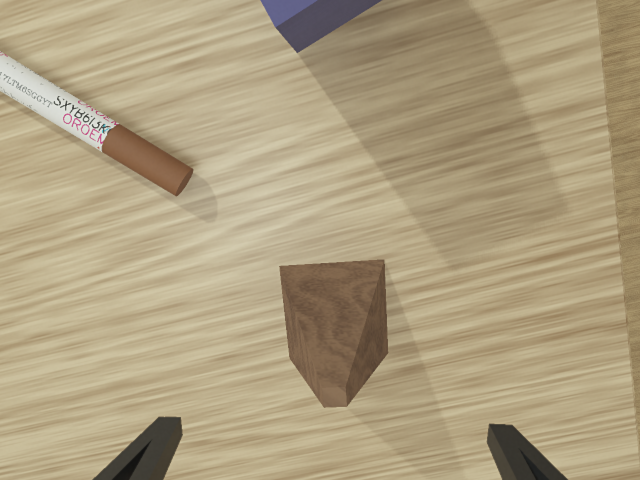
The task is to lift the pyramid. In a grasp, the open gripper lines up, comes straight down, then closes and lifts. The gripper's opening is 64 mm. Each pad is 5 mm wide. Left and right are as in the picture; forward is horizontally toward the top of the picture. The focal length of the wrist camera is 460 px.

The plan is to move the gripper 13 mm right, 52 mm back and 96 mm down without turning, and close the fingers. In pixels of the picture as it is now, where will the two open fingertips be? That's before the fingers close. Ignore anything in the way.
(291, 378) and (437, 380)

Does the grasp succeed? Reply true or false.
true
